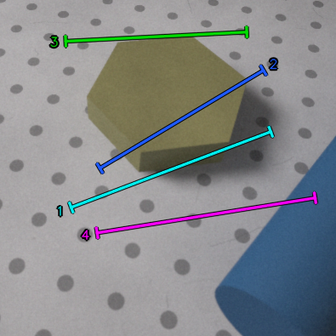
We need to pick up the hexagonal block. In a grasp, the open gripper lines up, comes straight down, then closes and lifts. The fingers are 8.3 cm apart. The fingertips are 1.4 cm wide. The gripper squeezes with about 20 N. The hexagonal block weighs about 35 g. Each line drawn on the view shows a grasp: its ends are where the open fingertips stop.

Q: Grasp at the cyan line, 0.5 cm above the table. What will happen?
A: It slips out as the fingers close.
